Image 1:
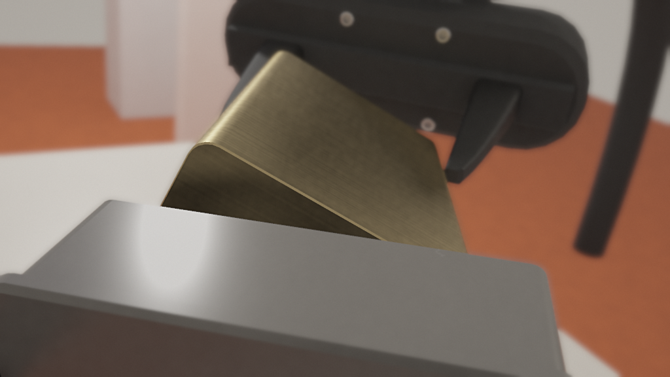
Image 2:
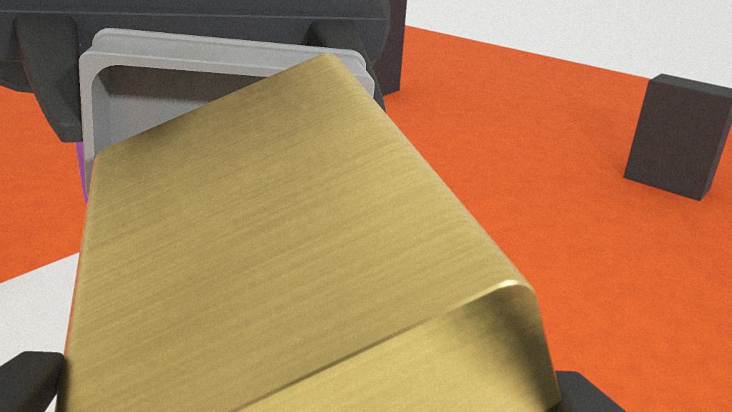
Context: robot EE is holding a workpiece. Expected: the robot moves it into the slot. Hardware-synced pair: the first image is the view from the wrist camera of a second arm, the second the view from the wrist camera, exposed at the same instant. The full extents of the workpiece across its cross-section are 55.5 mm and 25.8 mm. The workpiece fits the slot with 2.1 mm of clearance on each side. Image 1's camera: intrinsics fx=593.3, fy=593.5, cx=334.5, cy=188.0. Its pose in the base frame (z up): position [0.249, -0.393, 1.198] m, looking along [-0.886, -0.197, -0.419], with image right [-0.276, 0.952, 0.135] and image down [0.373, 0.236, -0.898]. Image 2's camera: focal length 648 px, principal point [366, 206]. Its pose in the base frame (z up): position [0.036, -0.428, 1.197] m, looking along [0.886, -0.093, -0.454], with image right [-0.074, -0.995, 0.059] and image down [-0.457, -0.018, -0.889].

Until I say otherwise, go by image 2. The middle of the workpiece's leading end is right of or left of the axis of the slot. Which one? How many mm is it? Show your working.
Leading end at [239, 152], slot at [230, 138]
Gap along the axis ≈ 10.6 mm
Pushed straight in, it lands at [239, 137]
Its miss has a component of 8.8 px right
Scale that way ≈ 4.42 px/mm
Offset = 8.8 / 4.42 = 2.0 mm
Answer: Right, 2.0 mm

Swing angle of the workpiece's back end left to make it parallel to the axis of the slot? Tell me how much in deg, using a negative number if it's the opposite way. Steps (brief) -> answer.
Leading end at [239, 152]
50 mm back along its center line: [278, 287]
If it were straight, that would be at [236, 262]
The difference has a component of 43.8 px right
At about 6.77 px/mm, that's 43.8 / 6.77 = 6.5 mm
Its back end leans asin(6.5 / 50) = 7° that way, so its leading end points left
Answer: 7

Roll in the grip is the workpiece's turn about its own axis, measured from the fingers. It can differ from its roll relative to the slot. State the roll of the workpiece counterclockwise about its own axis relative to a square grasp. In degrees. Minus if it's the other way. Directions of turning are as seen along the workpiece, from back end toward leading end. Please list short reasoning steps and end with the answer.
Across its leading end, its midline runs from [119, 205] to [355, 100]
Square in the fingers, that would run from [101, 157] to [362, 147]
So it's rolled about 24° counterclockwise
Answer: 24

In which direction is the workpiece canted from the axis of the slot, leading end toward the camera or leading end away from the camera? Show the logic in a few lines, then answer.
If it were straight, the workpiece would be seen about 19° from end-on
It's seen about 25° from end-on
Its back end leans 25 - 19 = 6° away from the camera, so its leading end points toward the camera
Answer: Toward

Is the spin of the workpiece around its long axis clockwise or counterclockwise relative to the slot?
Counterclockwise

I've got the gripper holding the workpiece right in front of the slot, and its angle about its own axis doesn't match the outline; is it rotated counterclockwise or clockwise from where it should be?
It's rotated 27° counterclockwise from where it should be.

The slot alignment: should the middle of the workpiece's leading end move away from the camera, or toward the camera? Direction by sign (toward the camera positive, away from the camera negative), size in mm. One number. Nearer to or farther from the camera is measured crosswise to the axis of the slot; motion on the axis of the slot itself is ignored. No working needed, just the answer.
-0.5

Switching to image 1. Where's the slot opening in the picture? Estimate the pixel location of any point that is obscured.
[308, 324]

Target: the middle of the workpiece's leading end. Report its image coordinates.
[311, 279]

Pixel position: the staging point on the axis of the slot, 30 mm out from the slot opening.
[344, 225]

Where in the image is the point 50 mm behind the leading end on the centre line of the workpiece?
[331, 172]

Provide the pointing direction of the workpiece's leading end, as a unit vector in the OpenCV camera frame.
[-0.06, 0.38, -0.92]

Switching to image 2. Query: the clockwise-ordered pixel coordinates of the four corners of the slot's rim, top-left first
[90, 62], [365, 84], [351, 204], [96, 193]

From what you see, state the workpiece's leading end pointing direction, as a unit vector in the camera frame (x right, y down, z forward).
[-0.28, -0.48, 0.83]

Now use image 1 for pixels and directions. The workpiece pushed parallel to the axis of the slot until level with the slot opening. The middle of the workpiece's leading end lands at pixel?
[295, 319]
